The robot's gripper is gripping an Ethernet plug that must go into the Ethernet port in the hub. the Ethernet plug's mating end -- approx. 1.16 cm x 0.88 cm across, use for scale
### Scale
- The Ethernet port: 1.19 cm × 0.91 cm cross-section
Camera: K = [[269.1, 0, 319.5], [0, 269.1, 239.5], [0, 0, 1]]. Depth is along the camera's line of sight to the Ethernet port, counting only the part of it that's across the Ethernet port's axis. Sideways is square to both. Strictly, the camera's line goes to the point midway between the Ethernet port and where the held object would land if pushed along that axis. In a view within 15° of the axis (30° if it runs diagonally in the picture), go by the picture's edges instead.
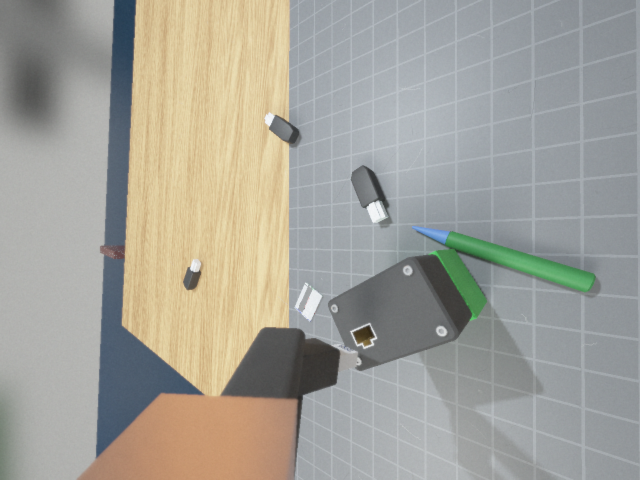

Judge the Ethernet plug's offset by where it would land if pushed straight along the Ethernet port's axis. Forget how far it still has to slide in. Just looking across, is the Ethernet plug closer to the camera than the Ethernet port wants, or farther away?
farther away
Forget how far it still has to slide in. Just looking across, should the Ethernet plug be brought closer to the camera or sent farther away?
closer
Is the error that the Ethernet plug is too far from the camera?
Yes
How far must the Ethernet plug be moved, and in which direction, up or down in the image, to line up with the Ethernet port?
4.1 mm up
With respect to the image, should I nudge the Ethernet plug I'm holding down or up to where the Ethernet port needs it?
up
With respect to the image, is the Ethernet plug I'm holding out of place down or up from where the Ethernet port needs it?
down
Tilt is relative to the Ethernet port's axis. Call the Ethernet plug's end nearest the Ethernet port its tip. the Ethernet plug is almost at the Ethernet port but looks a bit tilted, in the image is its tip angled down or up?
its tip is angled down.
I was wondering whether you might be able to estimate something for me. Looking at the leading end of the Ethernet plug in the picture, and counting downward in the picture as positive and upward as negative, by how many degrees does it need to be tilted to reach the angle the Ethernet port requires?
-12°
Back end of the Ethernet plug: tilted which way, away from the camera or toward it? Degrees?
Away from the camera, 4°
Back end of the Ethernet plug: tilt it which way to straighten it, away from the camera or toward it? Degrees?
Toward the camera, 4°
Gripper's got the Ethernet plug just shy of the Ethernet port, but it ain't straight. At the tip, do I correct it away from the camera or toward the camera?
Away
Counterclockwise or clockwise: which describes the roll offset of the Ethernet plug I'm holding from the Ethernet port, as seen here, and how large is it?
Clockwise, 33°.
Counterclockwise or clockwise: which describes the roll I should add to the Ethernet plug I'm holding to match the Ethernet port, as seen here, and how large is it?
Counterclockwise, 33°.
